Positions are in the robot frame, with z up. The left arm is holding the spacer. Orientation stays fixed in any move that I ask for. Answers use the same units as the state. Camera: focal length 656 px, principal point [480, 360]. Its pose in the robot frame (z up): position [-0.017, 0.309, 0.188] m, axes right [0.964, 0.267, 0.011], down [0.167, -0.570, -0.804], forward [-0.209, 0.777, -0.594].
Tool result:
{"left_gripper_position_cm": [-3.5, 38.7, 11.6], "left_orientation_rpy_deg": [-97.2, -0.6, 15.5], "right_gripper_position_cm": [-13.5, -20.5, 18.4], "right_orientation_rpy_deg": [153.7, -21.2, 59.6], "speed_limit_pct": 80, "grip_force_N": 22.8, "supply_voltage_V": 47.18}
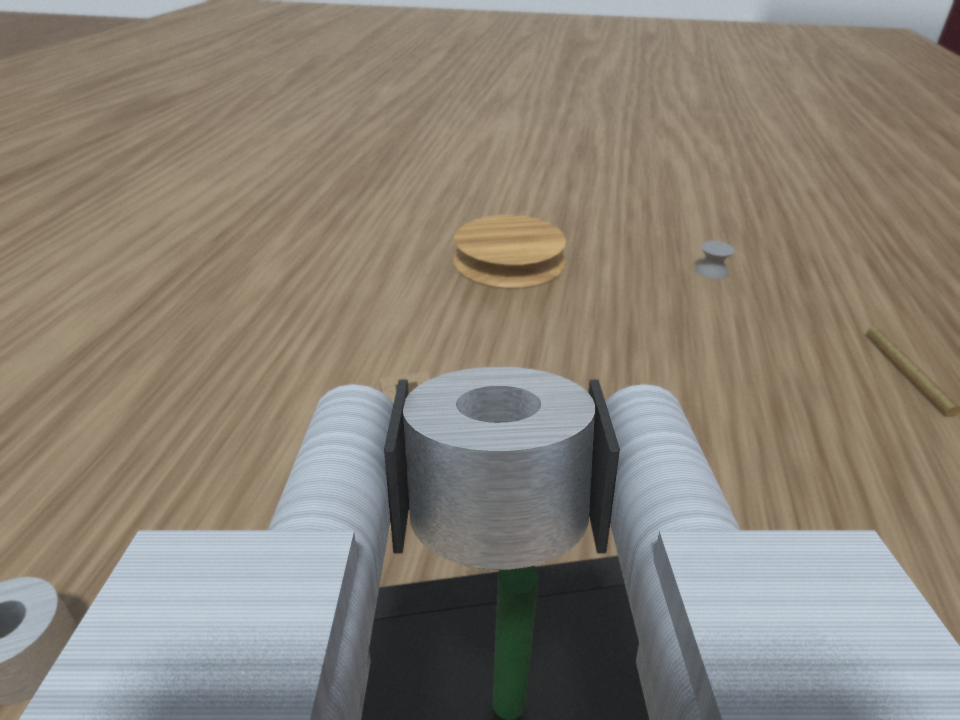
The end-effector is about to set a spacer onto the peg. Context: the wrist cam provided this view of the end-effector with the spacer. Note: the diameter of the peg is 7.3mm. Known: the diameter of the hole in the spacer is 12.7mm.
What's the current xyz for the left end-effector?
[-3.5, 38.7, 11.6]
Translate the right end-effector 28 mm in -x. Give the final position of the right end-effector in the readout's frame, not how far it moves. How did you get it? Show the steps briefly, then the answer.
Now at [-13.5, -20.5, 18.4]
Move by [-2.8, 0.0, 0.0]
x: -13.5 - 2.8 = -16.3
y: -20.5 + 0.0 = -20.5
z: 18.4 + 0.0 = 18.4
=> [-16.3, -20.5, 18.4]
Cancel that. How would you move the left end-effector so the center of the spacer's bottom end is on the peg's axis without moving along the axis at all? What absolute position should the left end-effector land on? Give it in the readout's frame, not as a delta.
[-3.2, 39.0, 11.6]
